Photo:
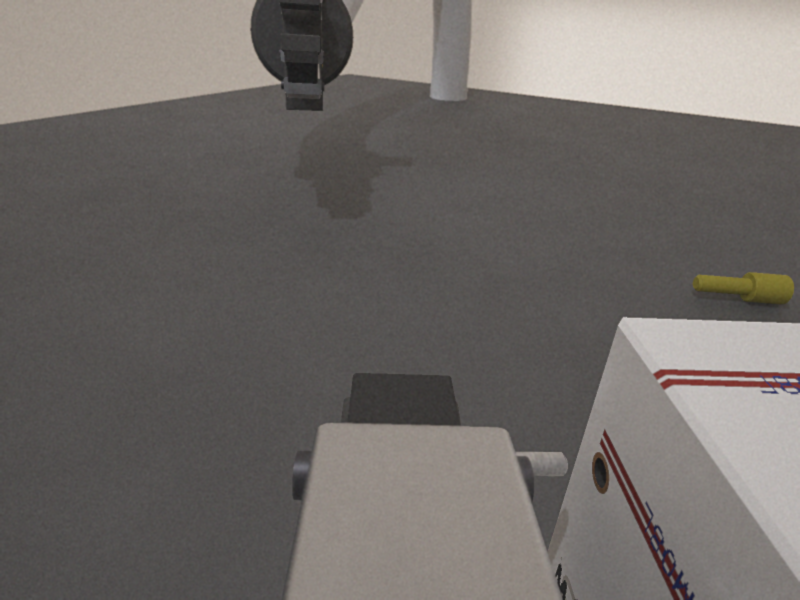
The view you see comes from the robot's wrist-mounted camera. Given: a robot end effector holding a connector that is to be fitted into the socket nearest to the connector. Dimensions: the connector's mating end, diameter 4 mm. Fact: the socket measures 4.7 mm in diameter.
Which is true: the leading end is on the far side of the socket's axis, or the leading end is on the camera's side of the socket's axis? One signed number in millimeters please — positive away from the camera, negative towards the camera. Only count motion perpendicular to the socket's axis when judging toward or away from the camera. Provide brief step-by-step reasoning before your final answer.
Leading end at (564, 464), socket at (600, 472)
Gap along the axis ≈ 4.1 mm
Pushed straight in, it lands at (588, 464)
Its miss has a component of 11.5 px away from the camera
Scale that way ≈ 2.43 px/mm
Offset = 11.5 / 2.43 = 4.7 mm
Answer: +4.7

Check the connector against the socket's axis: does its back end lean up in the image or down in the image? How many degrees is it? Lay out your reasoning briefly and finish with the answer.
Leading end at (564, 464)
10 mm back along its center line: (507, 463)
If it were straight, that would be at (506, 462)
The difference has a component of 1.0 px down in the image
At about 6.15 px/mm, that's 1.0 / 6.15 = 0.2 mm
Its back end leans asin(0.2 / 10) = 1° that way, so its leading end points up in the image
Answer: 1 degree down

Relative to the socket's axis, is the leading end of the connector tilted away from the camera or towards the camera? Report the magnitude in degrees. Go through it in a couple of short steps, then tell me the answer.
Leading end at (564, 464)
10 mm back along its center line: (507, 463)
If it were straight, that would be at (506, 462)
The difference has a component of 0.7 px towards the camera
At about 1.43 px/mm, that's 0.7 / 1.43 = 0.5 mm
Its back end leans asin(0.5 / 10) = 3° that way, so its leading end points away from the camera
Answer: 3 degrees away

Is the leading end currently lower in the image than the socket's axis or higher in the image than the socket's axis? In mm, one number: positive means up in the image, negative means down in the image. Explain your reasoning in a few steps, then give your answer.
Leading end at (564, 464), socket at (600, 472)
Gap along the axis ≈ 4.1 mm
Pushed straight in, it lands at (588, 464)
Its miss has a component of 7.8 px up in the image
Scale that way ≈ 6.31 px/mm
Offset = 7.8 / 6.31 = 1.2 mm
Answer: +1.2

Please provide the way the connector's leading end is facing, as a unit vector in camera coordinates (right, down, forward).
[1.00, 0.03, 0.09]

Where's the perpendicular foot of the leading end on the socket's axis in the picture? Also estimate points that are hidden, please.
(575, 472)
